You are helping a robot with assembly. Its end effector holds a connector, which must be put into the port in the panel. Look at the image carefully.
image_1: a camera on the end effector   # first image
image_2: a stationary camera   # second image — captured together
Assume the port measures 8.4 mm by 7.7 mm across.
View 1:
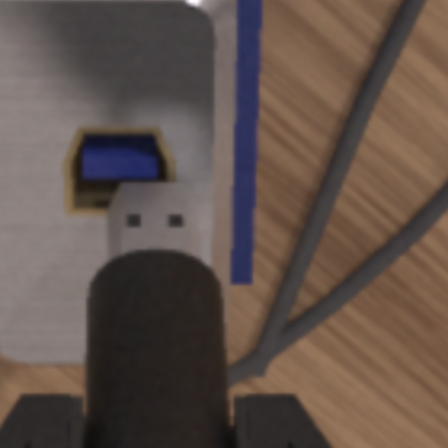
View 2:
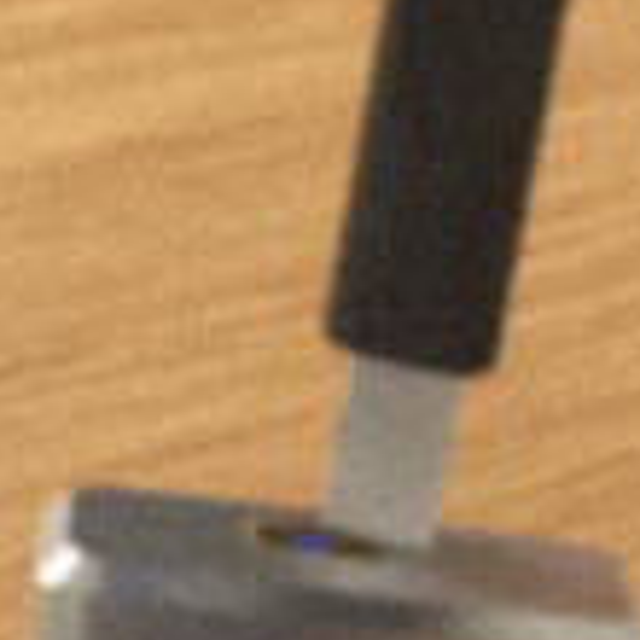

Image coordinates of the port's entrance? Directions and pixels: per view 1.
(119, 171)

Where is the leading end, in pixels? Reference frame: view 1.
(153, 214)

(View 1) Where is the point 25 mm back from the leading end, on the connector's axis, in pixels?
(156, 409)

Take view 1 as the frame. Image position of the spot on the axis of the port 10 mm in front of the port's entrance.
(115, 237)

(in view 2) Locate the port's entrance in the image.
(313, 539)

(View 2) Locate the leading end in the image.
(374, 529)

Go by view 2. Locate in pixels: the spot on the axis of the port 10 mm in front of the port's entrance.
(332, 392)

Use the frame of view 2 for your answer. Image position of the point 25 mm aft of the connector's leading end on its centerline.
(445, 162)

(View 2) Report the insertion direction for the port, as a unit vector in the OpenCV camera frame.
[-0.15, 0.94, 0.31]

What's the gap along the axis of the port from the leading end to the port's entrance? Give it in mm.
0 mm

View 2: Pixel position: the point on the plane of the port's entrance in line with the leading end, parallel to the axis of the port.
(373, 536)

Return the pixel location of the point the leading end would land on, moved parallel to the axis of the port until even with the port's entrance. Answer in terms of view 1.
(153, 211)

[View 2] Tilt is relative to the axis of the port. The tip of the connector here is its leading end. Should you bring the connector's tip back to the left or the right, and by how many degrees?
The right, 3°

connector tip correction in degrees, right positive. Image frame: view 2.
3

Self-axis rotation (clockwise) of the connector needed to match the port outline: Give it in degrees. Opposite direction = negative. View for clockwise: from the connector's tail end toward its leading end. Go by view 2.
-1

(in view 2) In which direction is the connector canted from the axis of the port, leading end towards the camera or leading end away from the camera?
Towards

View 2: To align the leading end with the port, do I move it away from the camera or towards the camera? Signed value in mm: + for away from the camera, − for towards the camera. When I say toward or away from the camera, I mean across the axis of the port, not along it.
-3

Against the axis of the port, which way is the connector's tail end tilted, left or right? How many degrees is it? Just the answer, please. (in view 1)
Right, 2 degrees

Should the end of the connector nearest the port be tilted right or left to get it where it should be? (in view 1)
right
